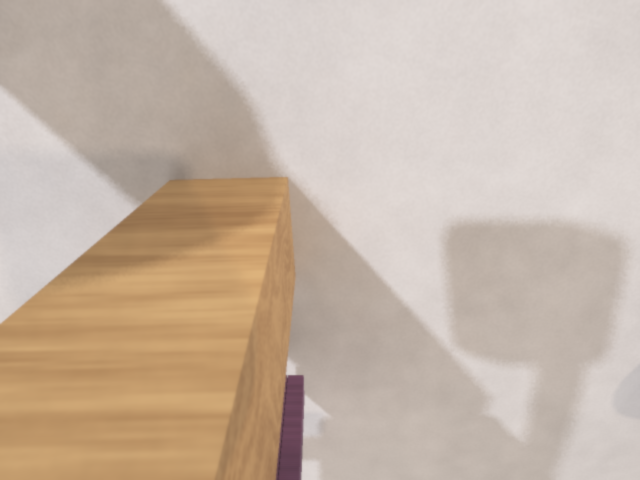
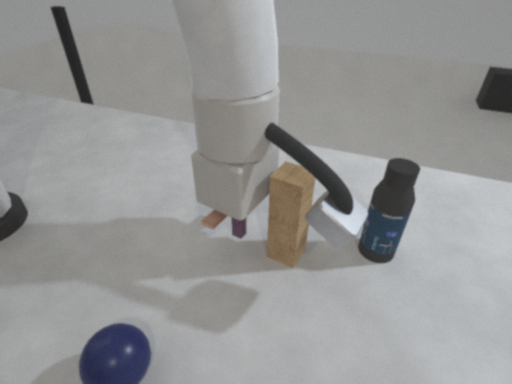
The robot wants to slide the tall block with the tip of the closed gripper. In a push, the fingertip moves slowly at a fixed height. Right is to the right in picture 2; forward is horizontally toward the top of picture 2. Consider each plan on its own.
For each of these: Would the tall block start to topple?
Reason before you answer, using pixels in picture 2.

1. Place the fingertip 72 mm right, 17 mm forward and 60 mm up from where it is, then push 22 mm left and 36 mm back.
Center of mass: (289, 217)
Path: (307, 182) to (290, 203)
The push is 71 mm up, and the edge of the base is 15 mm past the center of mass.
Tipping takes table friction over about 0.2, and most tables have more.
Answer: Yes.

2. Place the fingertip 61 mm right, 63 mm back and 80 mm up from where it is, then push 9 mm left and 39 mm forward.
Center of mass: (289, 217)
Path: (309, 217) to (294, 189)
The push is 91 mm up, and the edge of the base is 22 mm past the center of mass.
Tipping takes table friction over about 0.2, and most tables have more.
Answer: Yes.
